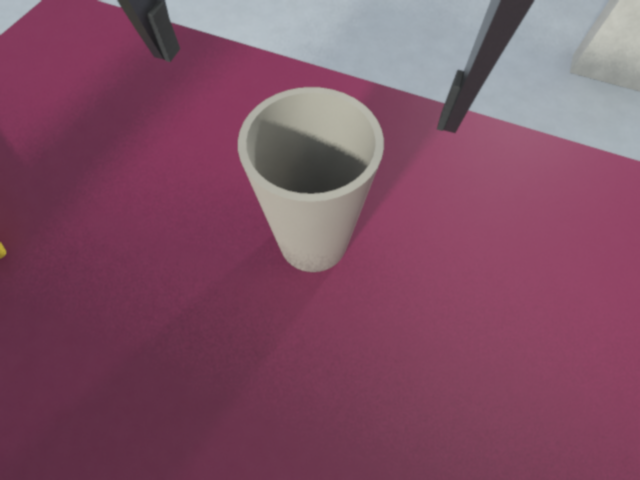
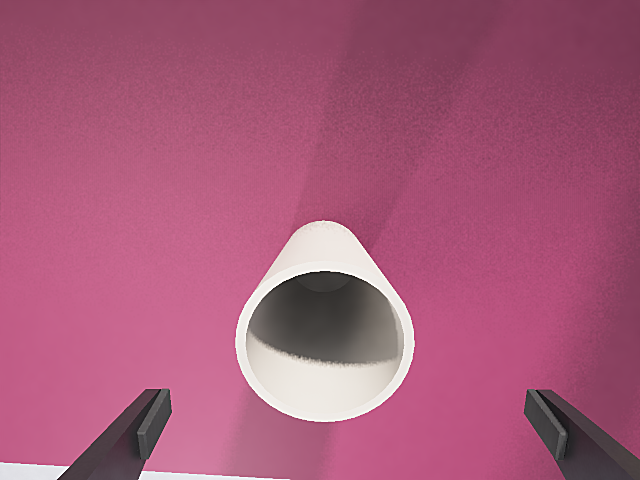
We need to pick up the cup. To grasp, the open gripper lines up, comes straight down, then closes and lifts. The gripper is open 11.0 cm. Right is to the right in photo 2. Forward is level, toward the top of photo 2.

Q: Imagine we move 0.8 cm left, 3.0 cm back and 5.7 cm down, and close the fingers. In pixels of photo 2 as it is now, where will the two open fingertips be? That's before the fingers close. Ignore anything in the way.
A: [200, 380] and [443, 380]

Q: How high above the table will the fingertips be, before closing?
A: 5.7 cm

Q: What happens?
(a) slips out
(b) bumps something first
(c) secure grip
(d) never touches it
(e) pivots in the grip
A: a
